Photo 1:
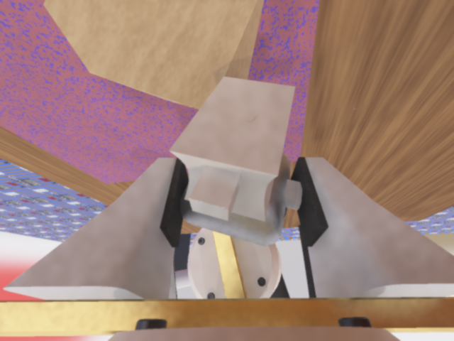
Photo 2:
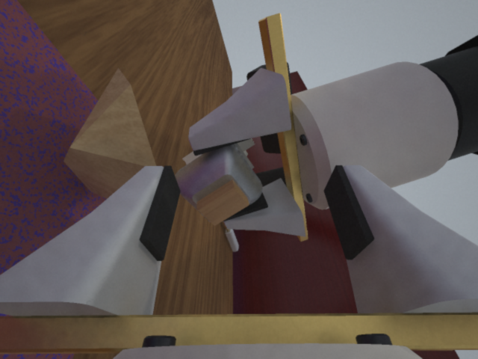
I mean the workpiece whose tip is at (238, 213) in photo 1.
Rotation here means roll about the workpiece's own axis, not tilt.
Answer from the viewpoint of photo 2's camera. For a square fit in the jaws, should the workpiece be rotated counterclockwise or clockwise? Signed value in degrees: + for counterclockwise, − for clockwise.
-17
